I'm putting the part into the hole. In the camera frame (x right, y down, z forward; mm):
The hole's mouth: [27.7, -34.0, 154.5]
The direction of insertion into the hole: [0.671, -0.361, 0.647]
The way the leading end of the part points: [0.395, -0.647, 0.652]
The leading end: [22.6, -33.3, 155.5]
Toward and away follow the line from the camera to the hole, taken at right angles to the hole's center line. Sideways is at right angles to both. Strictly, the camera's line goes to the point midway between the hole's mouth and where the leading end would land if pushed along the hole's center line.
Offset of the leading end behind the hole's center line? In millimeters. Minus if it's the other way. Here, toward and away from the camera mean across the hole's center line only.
4.1

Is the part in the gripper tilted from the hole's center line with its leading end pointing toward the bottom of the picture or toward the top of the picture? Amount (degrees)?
Up, 21 degrees

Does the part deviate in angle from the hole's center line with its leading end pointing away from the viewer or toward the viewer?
Away
